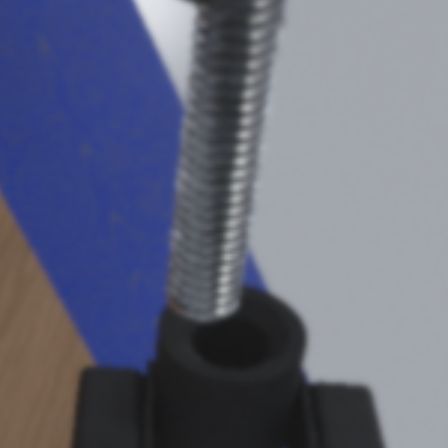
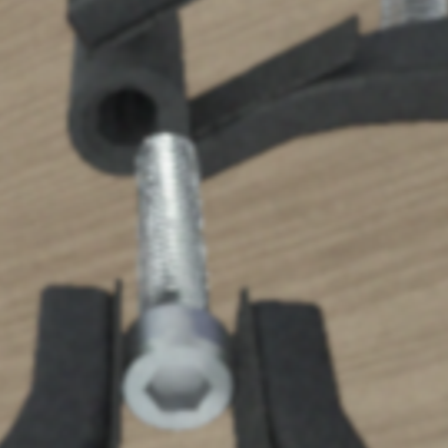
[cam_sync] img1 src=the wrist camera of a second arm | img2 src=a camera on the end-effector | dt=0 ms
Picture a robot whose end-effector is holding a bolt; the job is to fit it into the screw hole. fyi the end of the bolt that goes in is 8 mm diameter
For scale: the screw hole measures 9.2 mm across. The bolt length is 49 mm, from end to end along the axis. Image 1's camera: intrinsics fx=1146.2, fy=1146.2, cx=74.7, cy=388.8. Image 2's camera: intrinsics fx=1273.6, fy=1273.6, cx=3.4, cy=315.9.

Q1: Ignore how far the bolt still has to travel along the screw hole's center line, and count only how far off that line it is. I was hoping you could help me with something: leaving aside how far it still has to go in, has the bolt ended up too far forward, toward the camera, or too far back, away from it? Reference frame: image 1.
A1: forward

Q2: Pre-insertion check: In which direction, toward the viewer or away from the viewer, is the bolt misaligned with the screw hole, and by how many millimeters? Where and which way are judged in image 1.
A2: Toward the viewer, 3.9 mm
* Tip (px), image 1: (202,298)
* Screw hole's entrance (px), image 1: (232,330)
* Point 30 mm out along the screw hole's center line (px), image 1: (270,92)
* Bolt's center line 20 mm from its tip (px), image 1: (223,135)
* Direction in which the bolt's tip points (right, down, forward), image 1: [-0.02, 0.71, 0.70]
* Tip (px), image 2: (167,159)
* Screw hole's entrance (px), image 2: (127,124)
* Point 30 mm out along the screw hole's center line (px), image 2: (127,241)
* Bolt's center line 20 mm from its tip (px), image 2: (170,239)
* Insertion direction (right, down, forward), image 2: [0.08, -0.58, 0.81]
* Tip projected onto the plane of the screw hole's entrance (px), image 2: (165,134)
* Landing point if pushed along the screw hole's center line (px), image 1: (195,348)

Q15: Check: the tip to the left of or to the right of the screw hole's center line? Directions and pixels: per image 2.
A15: Right

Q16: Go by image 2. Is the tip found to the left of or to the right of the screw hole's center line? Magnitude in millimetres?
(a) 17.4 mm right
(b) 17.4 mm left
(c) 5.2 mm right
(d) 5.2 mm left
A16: c
